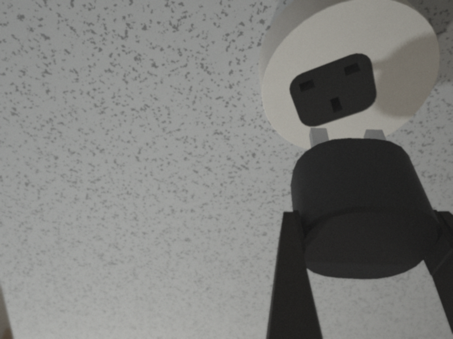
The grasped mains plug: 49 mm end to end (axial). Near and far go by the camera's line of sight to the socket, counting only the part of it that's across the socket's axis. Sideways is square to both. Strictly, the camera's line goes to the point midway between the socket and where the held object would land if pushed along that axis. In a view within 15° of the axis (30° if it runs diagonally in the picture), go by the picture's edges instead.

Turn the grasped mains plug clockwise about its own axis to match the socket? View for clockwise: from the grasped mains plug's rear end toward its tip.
no
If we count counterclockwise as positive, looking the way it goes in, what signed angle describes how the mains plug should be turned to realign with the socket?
23.5°
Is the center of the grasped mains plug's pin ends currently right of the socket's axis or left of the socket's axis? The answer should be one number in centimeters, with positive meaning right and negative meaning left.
-0.62
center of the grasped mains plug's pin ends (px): [339, 149]
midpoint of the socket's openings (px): [333, 93]
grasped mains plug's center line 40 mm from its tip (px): [359, 226]
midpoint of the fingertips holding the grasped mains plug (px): [358, 224]
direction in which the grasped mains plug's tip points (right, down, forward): [0.06, -0.71, 0.70]
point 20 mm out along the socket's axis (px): [343, 116]
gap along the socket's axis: 3.96 cm
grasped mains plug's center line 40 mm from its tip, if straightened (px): [366, 225]
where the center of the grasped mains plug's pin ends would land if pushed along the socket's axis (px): [321, 98]
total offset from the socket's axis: 0.62 cm
